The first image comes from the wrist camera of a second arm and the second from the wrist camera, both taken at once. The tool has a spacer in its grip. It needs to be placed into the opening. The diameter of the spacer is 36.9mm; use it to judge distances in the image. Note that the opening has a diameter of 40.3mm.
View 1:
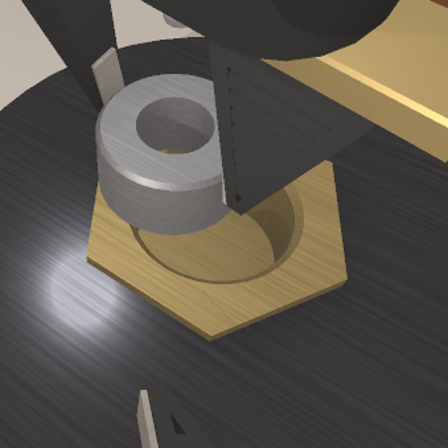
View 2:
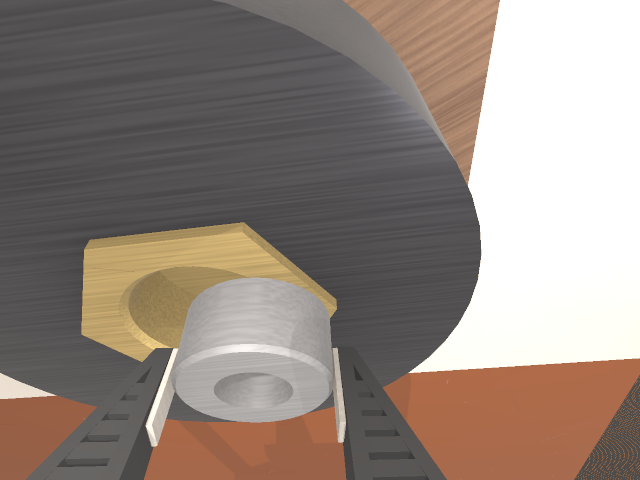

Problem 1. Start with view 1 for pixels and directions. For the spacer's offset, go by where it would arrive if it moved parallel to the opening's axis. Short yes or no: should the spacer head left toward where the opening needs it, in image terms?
No
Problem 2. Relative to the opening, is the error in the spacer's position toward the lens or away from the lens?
Away from the lens
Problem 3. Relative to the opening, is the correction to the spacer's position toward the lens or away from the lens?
Toward the lens
